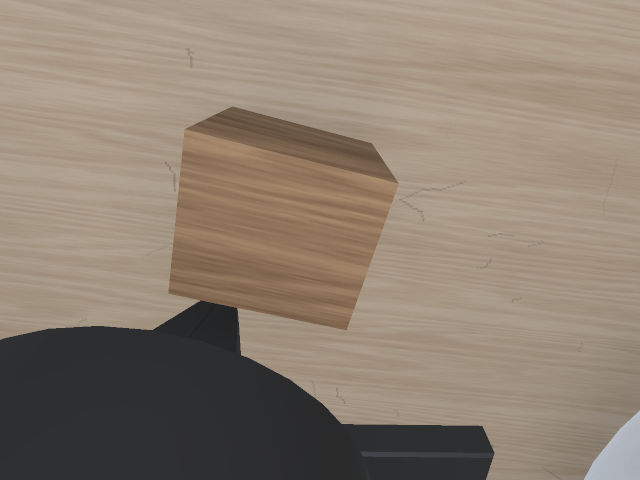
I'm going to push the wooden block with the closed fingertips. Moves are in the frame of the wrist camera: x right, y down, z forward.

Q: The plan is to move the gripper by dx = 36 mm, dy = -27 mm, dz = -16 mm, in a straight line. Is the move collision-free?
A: No

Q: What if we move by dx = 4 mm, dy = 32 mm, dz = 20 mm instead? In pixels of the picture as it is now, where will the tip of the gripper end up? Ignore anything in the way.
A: [250, 391]

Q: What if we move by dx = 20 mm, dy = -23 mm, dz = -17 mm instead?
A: [285, 231]

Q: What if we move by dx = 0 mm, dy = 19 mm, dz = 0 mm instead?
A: [225, 374]
